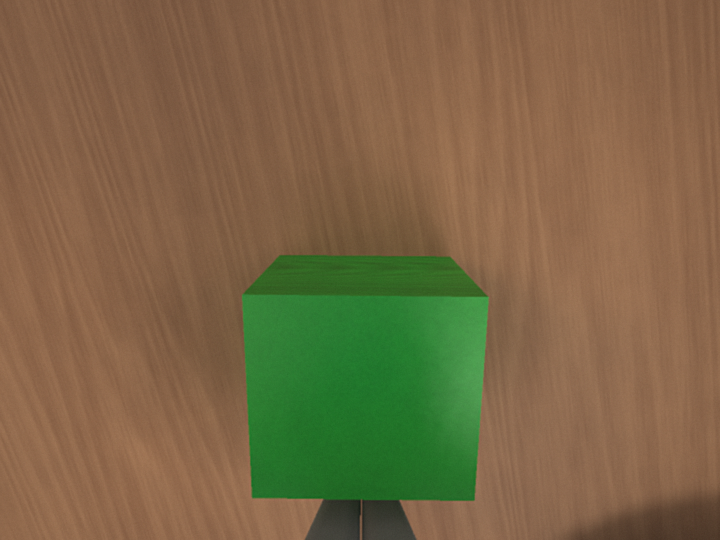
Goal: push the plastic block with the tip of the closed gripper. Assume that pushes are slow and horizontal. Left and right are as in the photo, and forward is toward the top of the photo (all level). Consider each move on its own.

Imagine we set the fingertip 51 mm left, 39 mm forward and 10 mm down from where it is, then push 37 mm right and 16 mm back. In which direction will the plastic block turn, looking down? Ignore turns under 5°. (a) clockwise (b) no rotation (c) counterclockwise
c

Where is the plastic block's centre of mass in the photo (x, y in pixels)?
[364, 361]

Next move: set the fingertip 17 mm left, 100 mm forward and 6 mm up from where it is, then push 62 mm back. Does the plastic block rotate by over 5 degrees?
Yes

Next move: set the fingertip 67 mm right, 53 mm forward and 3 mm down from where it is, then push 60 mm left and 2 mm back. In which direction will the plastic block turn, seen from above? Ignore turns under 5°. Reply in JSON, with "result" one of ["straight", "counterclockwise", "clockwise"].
{"result": "counterclockwise"}

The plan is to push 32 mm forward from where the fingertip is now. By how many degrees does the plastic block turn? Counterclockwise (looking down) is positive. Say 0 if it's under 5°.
0

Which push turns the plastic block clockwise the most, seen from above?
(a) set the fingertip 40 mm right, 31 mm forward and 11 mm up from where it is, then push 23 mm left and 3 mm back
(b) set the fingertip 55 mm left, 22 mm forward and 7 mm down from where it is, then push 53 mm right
(a)

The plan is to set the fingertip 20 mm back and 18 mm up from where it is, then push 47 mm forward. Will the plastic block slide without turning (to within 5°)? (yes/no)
yes

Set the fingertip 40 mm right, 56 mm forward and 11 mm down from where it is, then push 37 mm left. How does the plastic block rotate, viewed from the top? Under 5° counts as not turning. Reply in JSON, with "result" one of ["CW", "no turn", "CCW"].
{"result": "CCW"}
